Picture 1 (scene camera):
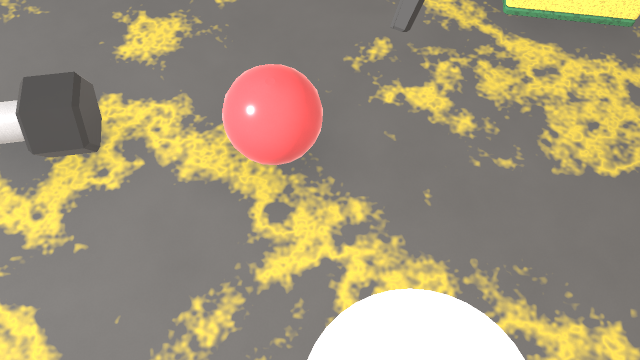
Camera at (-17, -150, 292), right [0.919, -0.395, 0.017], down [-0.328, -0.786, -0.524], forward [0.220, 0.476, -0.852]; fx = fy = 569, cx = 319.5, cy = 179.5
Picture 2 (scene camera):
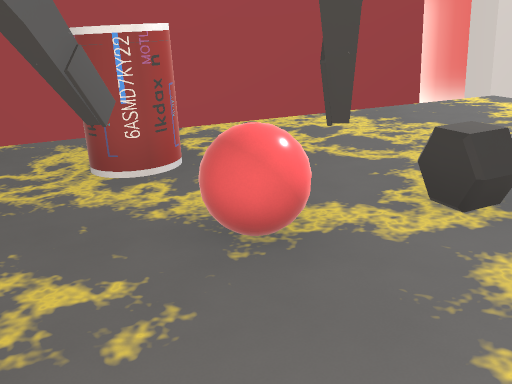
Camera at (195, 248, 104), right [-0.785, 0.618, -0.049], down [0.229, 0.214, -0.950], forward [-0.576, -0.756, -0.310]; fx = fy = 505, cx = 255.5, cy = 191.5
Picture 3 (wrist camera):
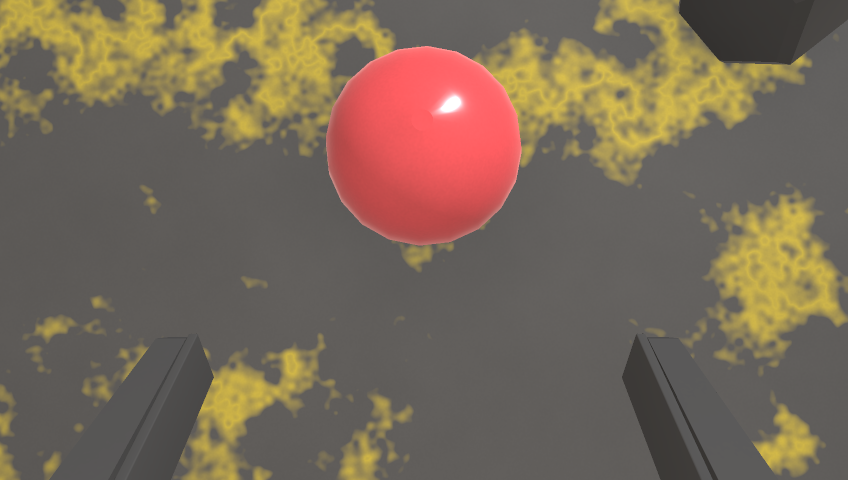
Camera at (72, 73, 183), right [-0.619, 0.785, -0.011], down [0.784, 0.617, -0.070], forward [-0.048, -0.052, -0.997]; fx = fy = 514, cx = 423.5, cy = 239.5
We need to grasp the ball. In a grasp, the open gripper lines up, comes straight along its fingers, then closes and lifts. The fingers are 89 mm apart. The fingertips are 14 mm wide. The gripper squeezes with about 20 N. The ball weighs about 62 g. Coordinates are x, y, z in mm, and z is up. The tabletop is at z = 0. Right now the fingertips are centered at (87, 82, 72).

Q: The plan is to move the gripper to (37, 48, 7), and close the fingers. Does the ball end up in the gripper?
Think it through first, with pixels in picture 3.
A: Open fingertips: (306, 151) and (563, 150)
Their height above the table: 7 mm
Way in: clear.
The fingers overlap it by 49 mm from their tips.
Width at the pads: 57 mm
Once gripped, the pads press on it about 10° from head-on.
Weight: about 62 g
Center of mass: (423, 149)
The pads can hold that.
Answer: Yes.
